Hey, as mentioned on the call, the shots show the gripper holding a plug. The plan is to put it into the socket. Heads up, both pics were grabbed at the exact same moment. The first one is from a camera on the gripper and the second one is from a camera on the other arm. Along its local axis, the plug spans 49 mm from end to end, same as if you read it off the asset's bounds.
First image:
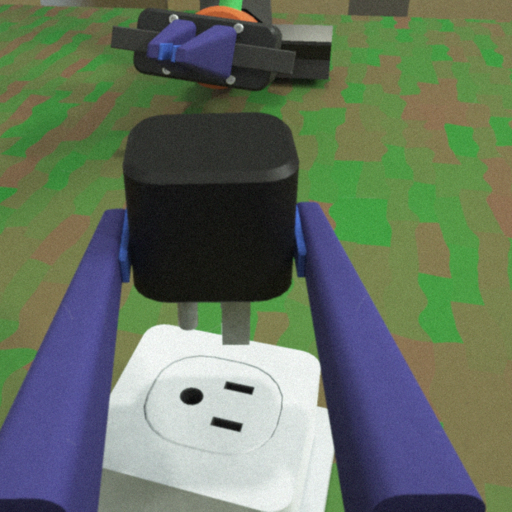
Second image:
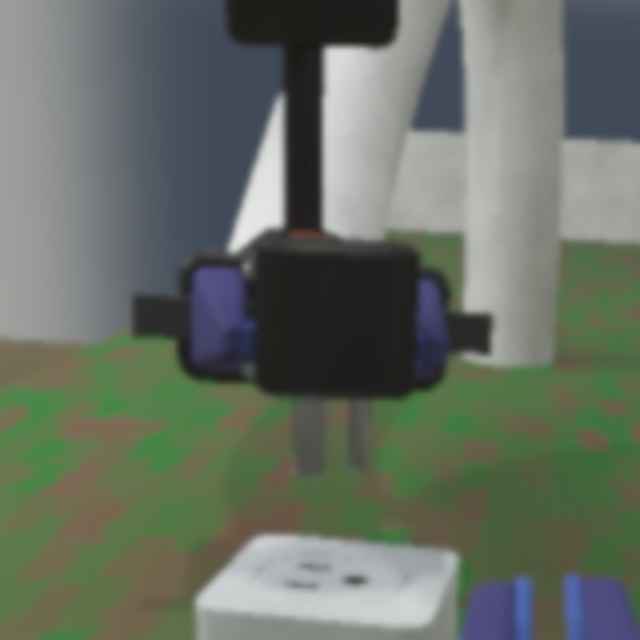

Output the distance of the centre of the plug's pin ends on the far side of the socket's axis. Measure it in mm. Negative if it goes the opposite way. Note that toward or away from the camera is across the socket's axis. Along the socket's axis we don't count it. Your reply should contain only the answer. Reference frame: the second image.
0
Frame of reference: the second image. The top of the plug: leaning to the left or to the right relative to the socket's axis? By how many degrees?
0°
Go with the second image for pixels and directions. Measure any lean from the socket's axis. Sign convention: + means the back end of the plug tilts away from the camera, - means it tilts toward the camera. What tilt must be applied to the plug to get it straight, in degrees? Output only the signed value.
-2
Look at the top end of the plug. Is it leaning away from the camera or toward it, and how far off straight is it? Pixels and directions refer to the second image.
Away from the camera, 2 degrees
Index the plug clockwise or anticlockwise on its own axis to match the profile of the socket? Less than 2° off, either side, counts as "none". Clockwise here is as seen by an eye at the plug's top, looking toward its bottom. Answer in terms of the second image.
clockwise
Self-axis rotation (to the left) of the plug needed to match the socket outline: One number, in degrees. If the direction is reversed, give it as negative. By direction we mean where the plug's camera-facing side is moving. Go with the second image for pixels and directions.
17
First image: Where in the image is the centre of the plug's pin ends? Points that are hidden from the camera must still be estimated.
(212, 325)
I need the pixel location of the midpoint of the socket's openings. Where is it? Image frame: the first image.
(213, 401)
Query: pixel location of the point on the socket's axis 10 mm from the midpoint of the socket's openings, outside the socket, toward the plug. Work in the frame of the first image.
(213, 371)
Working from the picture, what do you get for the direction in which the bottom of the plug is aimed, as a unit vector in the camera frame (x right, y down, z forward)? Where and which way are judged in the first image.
[0.04, 0.85, 0.52]
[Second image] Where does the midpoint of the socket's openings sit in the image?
(330, 578)
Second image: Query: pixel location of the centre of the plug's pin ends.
(331, 470)
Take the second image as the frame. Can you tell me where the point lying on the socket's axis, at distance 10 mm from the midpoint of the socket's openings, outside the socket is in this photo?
(330, 536)
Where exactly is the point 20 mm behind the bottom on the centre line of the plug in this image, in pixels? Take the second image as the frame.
(333, 379)
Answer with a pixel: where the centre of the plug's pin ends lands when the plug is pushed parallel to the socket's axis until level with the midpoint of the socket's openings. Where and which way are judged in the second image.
(330, 577)
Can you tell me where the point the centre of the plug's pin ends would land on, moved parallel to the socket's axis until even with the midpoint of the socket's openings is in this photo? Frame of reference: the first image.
(213, 401)
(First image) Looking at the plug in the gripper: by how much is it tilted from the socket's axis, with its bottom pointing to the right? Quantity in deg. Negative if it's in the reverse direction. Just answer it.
1
